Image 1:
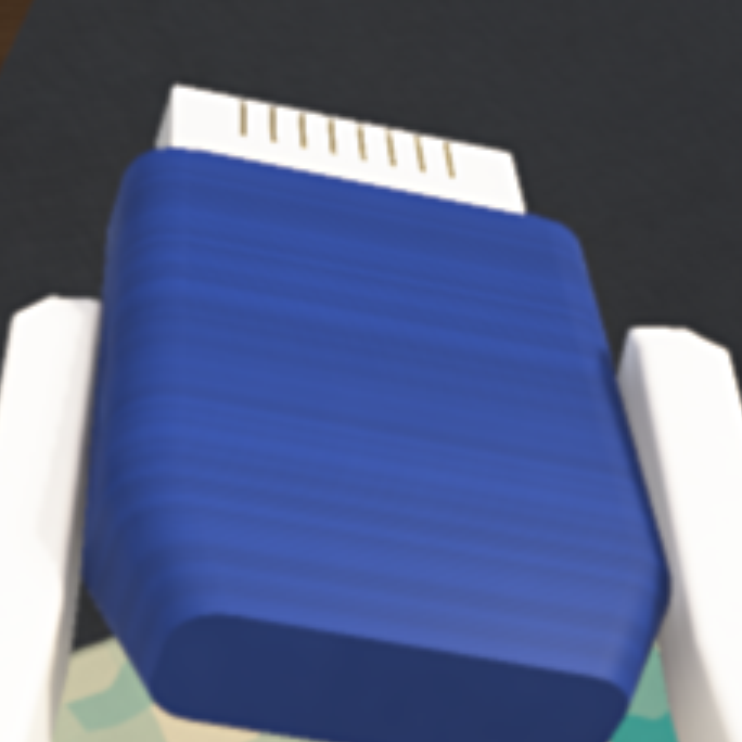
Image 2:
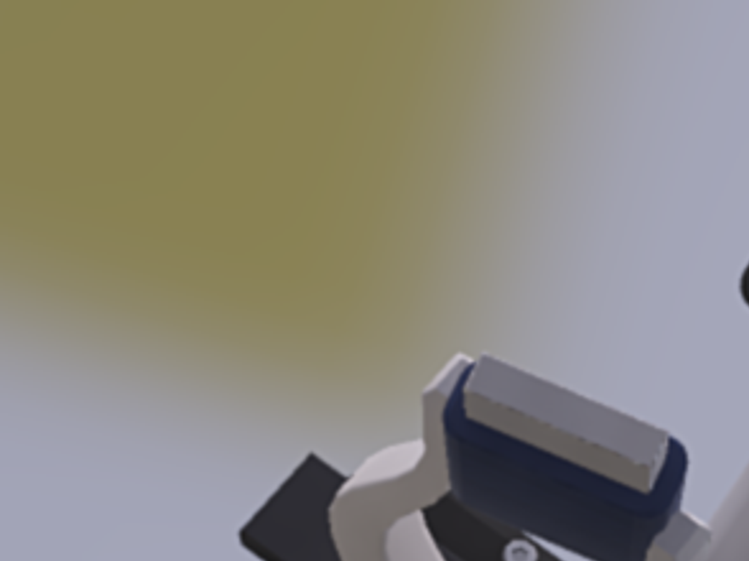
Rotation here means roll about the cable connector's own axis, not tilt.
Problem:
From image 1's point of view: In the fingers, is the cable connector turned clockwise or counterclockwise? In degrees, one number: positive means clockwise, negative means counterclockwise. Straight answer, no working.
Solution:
13
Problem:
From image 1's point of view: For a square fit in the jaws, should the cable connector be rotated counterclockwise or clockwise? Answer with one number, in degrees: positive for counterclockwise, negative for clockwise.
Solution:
13
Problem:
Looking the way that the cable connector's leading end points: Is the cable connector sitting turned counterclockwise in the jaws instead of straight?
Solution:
No
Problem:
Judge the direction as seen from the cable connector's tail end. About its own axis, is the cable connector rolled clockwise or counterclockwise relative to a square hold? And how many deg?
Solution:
13 degrees clockwise
